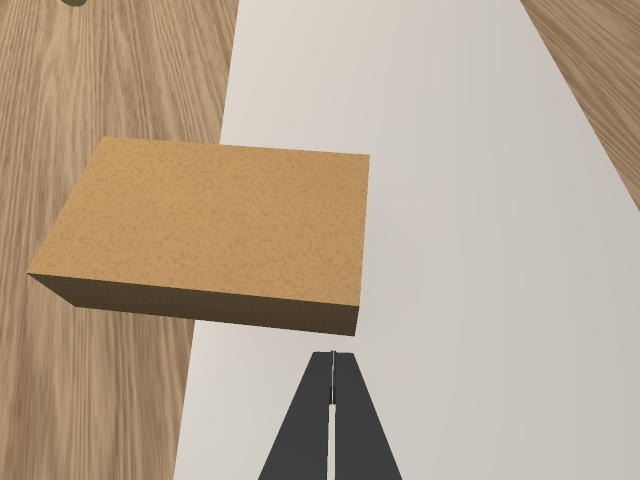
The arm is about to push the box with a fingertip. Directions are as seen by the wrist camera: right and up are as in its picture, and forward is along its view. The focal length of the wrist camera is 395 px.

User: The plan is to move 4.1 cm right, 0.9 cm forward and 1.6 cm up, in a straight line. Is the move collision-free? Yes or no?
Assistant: Yes
